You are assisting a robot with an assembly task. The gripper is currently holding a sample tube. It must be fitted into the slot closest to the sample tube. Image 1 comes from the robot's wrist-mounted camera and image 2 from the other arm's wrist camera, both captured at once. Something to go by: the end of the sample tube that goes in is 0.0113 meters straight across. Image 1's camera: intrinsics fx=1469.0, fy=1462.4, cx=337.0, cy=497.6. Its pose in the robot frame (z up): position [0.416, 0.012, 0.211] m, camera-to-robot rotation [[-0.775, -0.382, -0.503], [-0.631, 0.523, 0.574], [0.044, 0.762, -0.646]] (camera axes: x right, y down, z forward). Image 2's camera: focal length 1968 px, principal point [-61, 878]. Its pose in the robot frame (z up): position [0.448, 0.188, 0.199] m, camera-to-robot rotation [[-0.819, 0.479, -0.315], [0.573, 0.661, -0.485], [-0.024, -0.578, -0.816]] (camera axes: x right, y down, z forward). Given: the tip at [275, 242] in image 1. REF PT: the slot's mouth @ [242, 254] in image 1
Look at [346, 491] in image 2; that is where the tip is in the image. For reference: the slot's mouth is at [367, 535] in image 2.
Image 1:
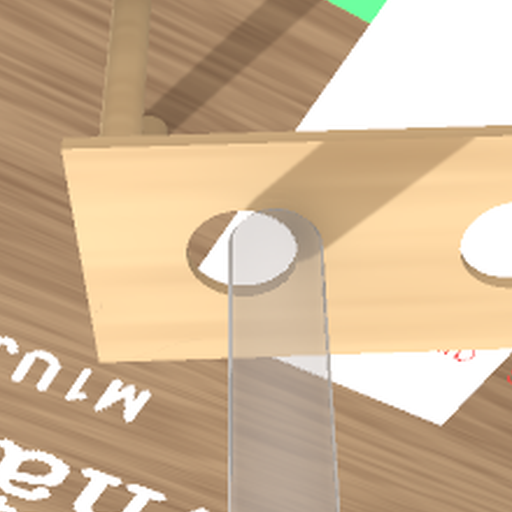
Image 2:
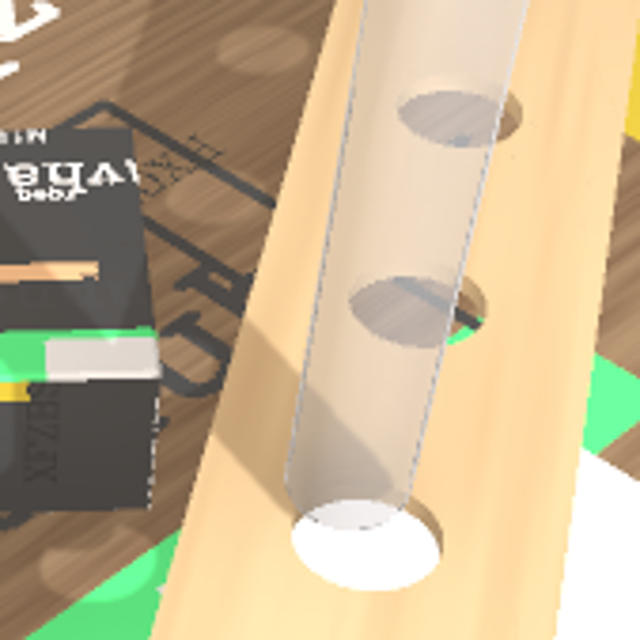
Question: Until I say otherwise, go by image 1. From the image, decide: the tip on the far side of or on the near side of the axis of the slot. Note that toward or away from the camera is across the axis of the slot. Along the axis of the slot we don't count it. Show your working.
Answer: Image 1: tip at [275, 242], slot at [242, 254]
Image 2: tip at [346, 491], slot at [367, 535]
Let g be the gap along the axis, d the offset away from image 1's camera, and s the offset to the right in image 1
s ≈ 3.9 mm
In image 1 it looks -1.5 mm out along the axis: 0.65 g + 0.76 d - 0.01 s = -1.5
In image 2 it looks -2.7 mm across the axis (right is positive): 1.0 d + 0.04 s = -2.7
Solving: g = 1.1 mm, d = -2.9 mm
Answer: near side
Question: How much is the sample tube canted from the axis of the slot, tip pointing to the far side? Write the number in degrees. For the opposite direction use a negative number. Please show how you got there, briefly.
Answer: Tip at [275, 242]
30 mm back along its center line: [281, 427]
If it were straight, that would be at [279, 426]
The difference has a component of 1.0 px to the far side
At about 6.46 px/mm, that's 1.0 / 6.46 = 0.2 mm
Its rear end leans asin(0.2 / 30) = 0° that way
Answer: 0
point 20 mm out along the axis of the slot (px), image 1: [242, 371]
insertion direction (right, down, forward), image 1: [-0.04, -0.76, 0.65]
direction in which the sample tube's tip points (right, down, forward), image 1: [-0.05, -0.77, 0.64]
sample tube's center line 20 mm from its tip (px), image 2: [382, 309]
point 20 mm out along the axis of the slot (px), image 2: [405, 357]
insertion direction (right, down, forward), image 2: [0.02, 0.58, 0.82]
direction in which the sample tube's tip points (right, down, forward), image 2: [0.02, 0.58, 0.81]
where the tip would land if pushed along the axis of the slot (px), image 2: [344, 499]
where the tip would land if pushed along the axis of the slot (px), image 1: [275, 236]
